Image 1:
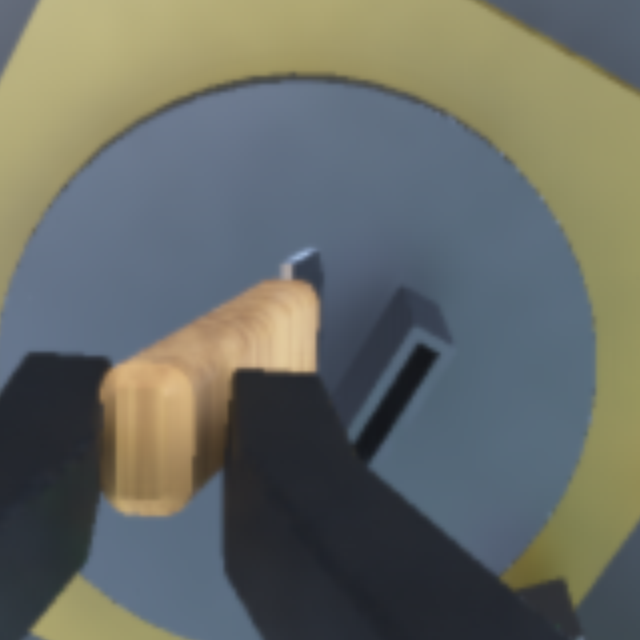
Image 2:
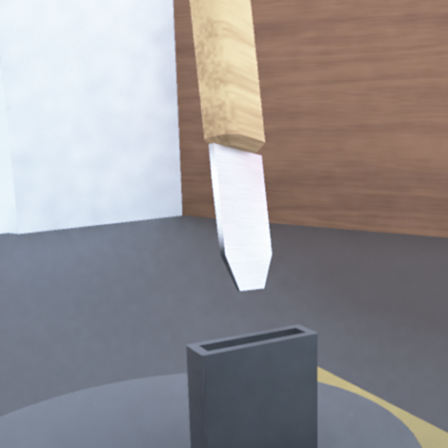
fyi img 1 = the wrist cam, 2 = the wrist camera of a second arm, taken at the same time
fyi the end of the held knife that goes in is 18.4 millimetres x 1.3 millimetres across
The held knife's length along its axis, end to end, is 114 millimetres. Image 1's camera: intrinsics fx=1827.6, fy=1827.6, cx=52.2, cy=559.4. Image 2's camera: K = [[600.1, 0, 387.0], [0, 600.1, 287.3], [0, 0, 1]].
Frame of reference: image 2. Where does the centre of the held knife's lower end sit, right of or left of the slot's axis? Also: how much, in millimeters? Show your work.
Leading end at [251, 289], slot at [254, 338]
Gap along the axis ≈ 5.2 mm
Pushed straight in, it lands at [251, 311]
Its miss has a component of 2.6 px left
Scale that way ≈ 4.8 px/mm
Offset = 2.6 / 4.8 = 0.5 mm
Answer: left, 0.5 mm

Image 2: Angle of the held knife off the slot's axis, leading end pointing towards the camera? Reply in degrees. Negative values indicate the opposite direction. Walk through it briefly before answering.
If it were straight, the held knife would be seen about 77° from end-on
It's seen about 89° from end-on
Its rear end leans 89 - 77 = 12° farther from the camera, so its leading end points closer to the camera
Answer: 12

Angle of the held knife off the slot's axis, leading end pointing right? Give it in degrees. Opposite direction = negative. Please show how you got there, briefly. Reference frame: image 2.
Leading end at [251, 289]
50 mm back along its center line: [228, 69]
If it were straight, that would be at [246, 57]
The difference has a component of 19.7 px left
At about 4.73 px/mm, that's 19.7 / 4.73 = 4.2 mm
Its rear end leans asin(4.2 / 50) = 5° that way, so its leading end points right
Answer: 5

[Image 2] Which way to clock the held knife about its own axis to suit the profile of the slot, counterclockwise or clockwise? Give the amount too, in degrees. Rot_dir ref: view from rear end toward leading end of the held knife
clockwise, 30°

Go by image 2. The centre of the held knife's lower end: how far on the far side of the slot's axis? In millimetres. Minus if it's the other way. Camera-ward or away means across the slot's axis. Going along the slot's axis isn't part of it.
21.0

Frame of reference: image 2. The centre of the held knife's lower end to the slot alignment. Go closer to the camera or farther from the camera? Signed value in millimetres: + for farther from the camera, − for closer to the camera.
-21.0

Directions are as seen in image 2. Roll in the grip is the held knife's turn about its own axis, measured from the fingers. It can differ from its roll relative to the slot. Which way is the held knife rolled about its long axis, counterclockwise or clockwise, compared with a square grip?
counterclockwise
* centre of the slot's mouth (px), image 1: [393, 404]
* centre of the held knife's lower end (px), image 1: [320, 305]
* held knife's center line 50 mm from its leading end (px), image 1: [261, 350]
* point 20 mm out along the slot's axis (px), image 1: [403, 445]
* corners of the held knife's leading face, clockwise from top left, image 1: [319, 273], [323, 273], [321, 337], [317, 337]
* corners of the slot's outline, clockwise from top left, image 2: [198, 345], [295, 327], [306, 332], [207, 351]
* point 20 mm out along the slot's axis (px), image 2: [253, 237]
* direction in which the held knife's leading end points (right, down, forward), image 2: [0.10, 0.99, 0.03]
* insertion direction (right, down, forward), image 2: [-0.03, 0.98, 0.22]
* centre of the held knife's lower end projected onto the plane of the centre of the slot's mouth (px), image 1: [318, 297]
